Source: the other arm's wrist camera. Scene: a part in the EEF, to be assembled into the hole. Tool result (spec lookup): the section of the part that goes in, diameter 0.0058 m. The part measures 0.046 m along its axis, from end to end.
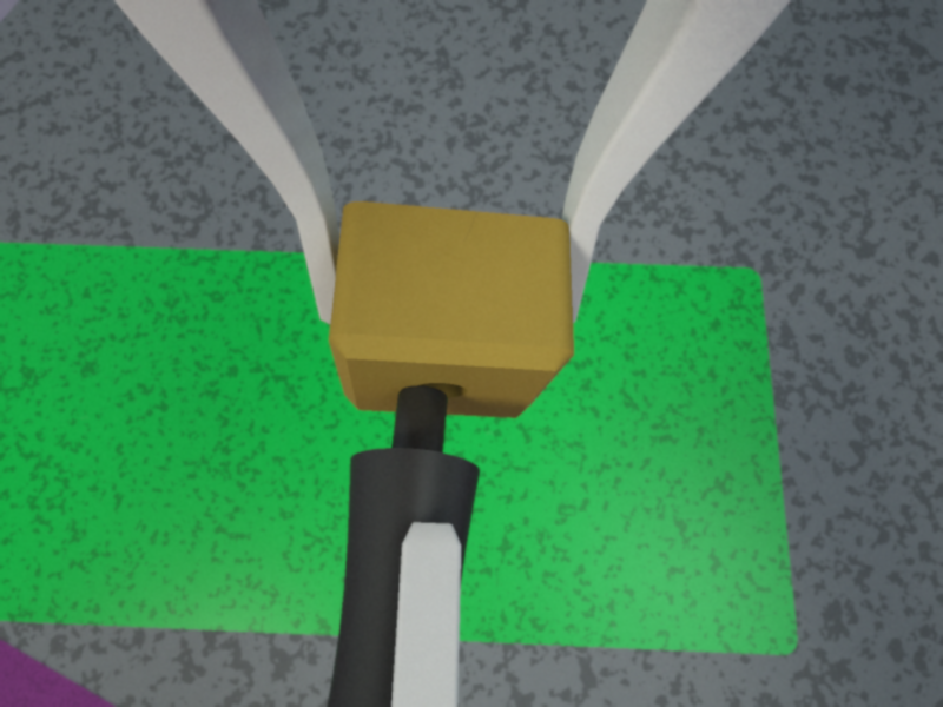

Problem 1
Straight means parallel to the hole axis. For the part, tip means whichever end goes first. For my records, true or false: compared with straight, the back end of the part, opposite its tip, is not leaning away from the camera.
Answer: True

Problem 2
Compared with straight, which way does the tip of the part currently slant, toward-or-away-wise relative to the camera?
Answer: Away from the camera

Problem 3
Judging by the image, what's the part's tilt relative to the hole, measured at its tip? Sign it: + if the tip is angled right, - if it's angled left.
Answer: 3°

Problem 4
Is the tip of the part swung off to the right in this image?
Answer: Yes.

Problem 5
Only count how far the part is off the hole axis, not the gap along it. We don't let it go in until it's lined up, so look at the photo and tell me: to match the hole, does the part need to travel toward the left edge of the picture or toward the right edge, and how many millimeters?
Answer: Toward the right edge, 1.9 mm

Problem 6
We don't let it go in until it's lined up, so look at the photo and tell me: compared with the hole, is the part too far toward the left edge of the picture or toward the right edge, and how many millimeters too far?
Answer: Toward the left edge, 1.9 mm

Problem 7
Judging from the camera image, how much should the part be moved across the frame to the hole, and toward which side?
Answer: 1.9 mm toward the right
